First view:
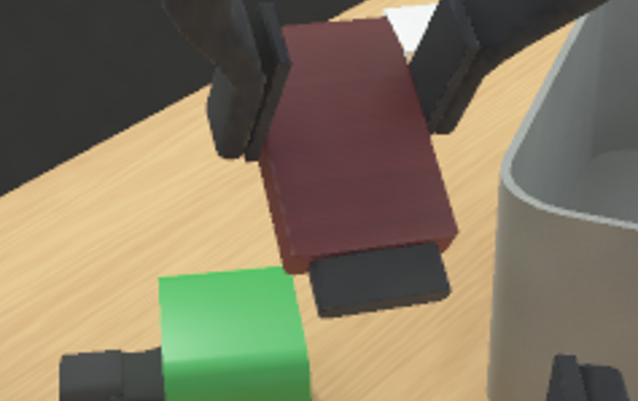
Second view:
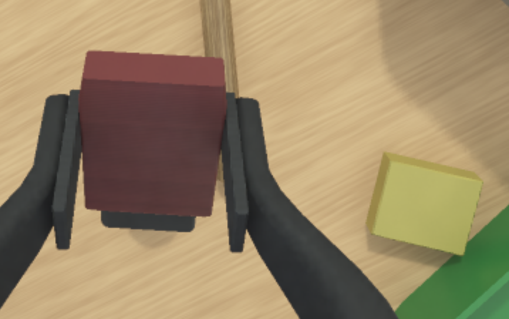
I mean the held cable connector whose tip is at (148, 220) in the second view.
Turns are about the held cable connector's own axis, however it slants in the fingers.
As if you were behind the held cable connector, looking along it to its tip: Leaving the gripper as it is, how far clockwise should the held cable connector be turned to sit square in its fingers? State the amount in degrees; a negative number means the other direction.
-2
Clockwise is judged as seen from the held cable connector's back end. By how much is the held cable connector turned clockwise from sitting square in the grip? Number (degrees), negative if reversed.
2
